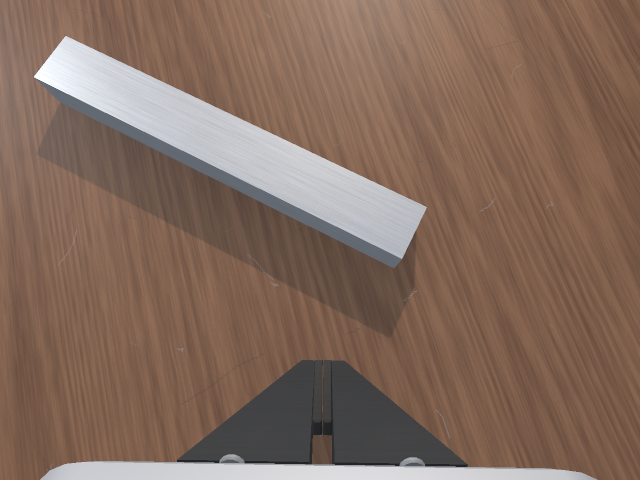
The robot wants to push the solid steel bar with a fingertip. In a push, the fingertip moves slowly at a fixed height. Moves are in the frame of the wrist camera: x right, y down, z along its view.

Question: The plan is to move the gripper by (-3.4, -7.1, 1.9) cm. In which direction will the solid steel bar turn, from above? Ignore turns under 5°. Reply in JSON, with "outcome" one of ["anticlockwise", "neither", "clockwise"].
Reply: {"outcome": "anticlockwise"}
